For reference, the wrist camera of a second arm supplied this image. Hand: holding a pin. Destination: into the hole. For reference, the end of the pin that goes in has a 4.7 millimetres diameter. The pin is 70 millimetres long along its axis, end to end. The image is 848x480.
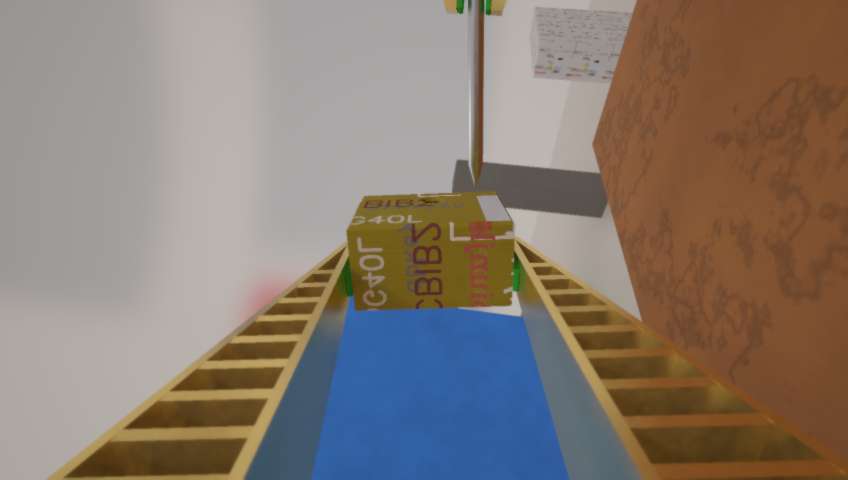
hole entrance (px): x=432, y=200
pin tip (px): x=475, y=186
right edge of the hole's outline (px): x=441, y=199
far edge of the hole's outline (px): x=433, y=197
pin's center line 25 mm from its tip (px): x=475, y=107
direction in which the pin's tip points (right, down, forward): [0.04, 0.94, 0.35]
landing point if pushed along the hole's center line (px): x=475, y=189
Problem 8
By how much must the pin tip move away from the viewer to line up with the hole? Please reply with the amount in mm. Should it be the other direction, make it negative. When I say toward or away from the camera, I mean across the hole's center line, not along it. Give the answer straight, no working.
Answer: -11.9
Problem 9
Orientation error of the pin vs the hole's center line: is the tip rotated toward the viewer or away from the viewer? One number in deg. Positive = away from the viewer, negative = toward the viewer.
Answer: -1
